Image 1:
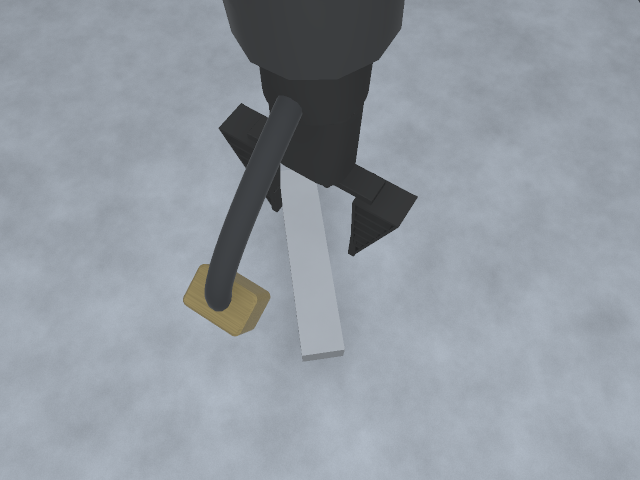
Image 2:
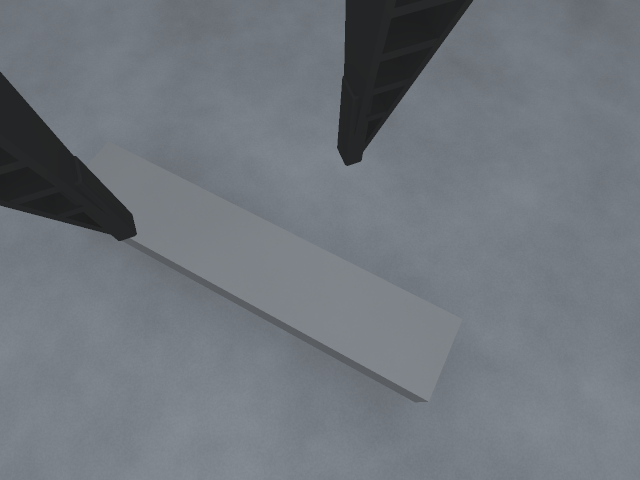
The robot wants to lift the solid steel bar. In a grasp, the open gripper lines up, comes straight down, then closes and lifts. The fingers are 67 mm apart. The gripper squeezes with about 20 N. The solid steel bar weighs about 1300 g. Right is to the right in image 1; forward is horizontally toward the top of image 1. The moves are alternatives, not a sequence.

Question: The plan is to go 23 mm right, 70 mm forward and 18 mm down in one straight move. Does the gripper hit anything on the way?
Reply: No.

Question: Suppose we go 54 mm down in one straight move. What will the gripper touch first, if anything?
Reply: Nothing

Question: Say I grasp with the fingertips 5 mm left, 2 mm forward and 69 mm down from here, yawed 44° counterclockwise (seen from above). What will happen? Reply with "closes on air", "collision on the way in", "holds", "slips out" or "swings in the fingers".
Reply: holds

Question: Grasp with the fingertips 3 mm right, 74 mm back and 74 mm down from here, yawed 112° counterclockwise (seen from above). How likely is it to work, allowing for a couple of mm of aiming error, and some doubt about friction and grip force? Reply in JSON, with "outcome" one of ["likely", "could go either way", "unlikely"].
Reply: {"outcome": "unlikely"}

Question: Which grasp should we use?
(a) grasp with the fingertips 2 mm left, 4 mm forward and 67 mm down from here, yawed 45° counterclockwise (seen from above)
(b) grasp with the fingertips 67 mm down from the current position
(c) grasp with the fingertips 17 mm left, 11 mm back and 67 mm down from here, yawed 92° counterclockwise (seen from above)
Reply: (a)

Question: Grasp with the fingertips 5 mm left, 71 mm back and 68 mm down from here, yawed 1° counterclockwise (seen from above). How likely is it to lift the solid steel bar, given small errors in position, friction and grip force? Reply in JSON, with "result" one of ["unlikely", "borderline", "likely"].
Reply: {"result": "unlikely"}

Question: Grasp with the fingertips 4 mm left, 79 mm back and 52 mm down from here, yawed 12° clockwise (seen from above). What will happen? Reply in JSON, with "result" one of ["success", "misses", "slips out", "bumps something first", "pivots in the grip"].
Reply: {"result": "misses"}

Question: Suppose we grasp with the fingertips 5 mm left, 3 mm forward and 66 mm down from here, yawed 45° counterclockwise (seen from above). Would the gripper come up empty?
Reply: No.

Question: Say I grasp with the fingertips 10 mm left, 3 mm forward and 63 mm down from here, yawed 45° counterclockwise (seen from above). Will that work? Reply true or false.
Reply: true
